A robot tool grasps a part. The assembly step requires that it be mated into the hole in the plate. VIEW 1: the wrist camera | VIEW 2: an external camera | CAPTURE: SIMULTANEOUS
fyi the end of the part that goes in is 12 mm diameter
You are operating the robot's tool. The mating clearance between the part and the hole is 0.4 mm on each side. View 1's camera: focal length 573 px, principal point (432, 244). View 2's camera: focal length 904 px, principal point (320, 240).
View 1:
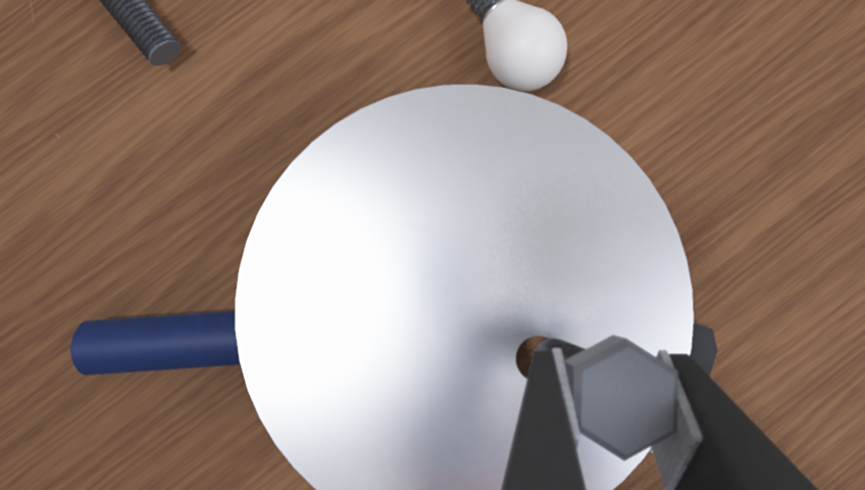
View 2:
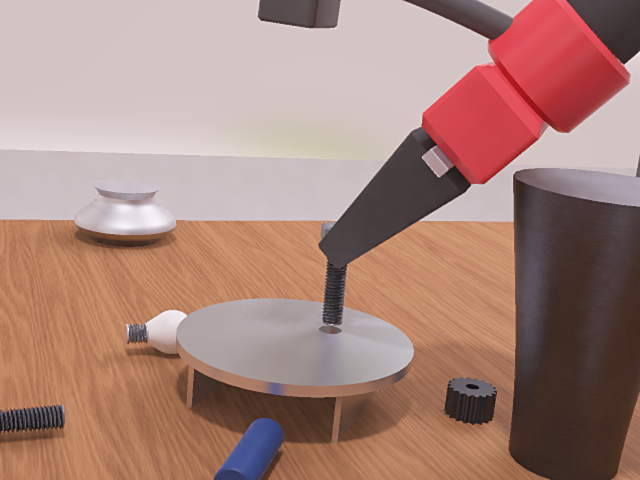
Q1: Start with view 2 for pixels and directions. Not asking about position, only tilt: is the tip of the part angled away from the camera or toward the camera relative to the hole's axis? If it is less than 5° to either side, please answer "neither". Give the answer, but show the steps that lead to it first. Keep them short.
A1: If it were straight, the part would be seen about 70° from end-on
It's seen about 71° from end-on
Its rear end leans 71 - 70 = 1° away from the camera, so its tip points toward the camera
=> neither
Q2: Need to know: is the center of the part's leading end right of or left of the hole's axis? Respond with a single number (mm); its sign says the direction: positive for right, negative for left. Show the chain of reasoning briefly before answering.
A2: Tip at (332, 322), hole at (330, 329)
Gap along the axis ≈ 3.1 mm
Pushed straight in, it lands at (331, 327)
Its miss has a component of 0.9 px right
Scale that way ≈ 1.78 px/mm
Offset = 0.9 / 1.78 = 0.5 mm
=> 0.5
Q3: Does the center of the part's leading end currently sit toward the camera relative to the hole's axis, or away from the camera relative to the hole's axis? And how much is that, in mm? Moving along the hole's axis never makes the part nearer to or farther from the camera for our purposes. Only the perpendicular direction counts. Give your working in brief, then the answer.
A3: View 2: tip at (332, 322), hole at (330, 329)
View 1: tip at (553, 359), hole at (538, 359)
Let g be the gap along the axis, d the offset away from view 2's camera, and s the offset to the right in view 2
s ≈ 0.5 mm
In view 2 it looks 4.1 mm out along the axis: 0.94 g + 0.34 d = 4.1
In view 1 it looks -2.4 mm across the axis (down is positive): -0.78 d + 0.63 s = -2.4
Solving: g = 3.1 mm, d = 3.5 mm
=> away, 3.5 mm
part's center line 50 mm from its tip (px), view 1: (615, 393)
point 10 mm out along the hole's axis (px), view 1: (546, 364)
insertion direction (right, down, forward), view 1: [-0.01, 0.05, 1.00]
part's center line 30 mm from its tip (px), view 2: (336, 271)
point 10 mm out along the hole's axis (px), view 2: (332, 312)
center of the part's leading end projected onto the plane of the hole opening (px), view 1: (551, 357)
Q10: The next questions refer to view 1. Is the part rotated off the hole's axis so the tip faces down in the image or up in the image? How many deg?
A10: down, 1°
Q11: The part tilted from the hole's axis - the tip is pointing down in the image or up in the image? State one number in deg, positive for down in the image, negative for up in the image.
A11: 1
